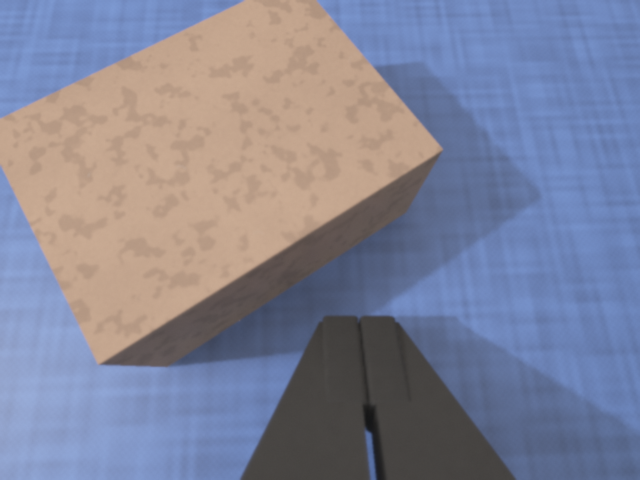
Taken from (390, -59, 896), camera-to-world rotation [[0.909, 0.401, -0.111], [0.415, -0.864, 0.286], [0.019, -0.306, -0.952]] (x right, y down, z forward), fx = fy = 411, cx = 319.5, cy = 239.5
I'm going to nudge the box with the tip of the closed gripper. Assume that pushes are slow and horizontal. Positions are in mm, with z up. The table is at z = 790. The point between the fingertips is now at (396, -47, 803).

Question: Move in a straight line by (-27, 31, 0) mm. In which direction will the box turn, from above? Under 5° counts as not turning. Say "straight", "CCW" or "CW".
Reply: CCW

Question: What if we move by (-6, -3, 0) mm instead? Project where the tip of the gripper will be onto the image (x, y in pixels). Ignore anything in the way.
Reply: (325, 332)
